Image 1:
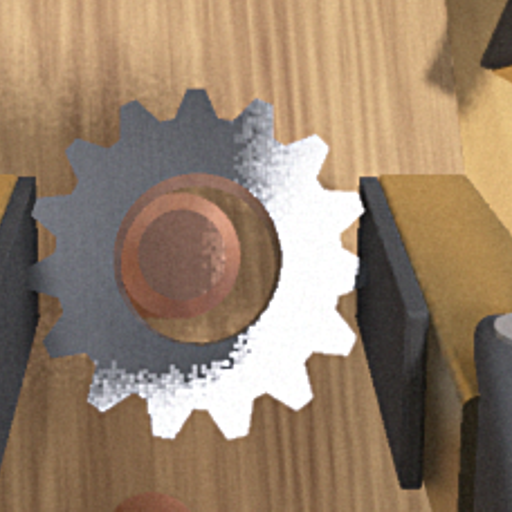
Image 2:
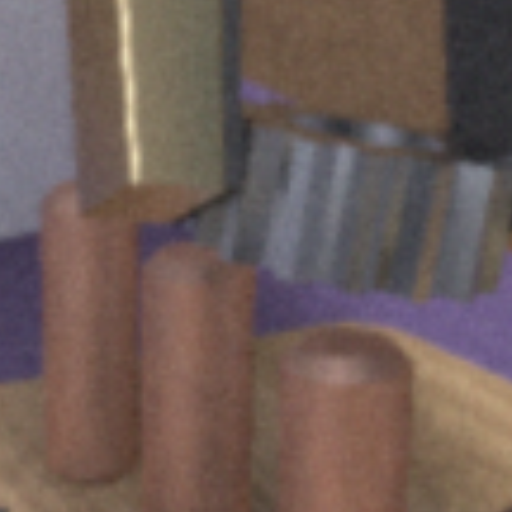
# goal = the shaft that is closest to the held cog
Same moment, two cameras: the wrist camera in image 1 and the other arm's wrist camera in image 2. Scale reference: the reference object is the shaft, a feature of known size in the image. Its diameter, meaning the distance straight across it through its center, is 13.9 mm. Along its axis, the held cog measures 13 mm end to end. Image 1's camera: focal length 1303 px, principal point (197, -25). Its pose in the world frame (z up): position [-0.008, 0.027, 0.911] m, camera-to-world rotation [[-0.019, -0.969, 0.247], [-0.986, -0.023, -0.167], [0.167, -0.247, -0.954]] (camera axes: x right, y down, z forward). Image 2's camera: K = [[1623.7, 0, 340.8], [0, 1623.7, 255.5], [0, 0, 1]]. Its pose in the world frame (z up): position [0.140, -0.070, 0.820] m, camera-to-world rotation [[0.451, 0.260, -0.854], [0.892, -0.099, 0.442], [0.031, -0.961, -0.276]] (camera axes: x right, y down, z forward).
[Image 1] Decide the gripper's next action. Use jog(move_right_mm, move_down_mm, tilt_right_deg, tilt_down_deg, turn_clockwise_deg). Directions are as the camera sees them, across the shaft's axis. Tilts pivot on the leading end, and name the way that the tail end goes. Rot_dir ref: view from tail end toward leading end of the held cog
jog(-0.3, -1.3, 10, 0, 0)
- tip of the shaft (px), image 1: (182, 254)
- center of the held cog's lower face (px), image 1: (197, 263)
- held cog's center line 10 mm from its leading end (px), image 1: (197, 259)
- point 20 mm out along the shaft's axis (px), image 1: (214, 245)
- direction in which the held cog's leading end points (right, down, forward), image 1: [0.00, 0.25, 0.97]
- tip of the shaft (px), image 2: (348, 343)
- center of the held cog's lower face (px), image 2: (343, 257)
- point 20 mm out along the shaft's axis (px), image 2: (354, 155)
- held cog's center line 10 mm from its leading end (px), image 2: (360, 163)
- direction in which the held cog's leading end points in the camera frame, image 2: [-0.18, 0.96, 0.20]
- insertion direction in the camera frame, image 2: [-0.03, 0.96, 0.28]
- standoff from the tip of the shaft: 8.9 mm
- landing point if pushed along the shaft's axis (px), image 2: (340, 339)
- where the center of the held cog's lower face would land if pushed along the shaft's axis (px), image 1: (184, 266)
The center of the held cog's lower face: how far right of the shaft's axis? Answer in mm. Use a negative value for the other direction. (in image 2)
-0.8
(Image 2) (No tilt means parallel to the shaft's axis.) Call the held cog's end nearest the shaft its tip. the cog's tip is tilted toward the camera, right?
yes
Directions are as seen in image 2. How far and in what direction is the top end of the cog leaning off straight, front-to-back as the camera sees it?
4° away from the camera
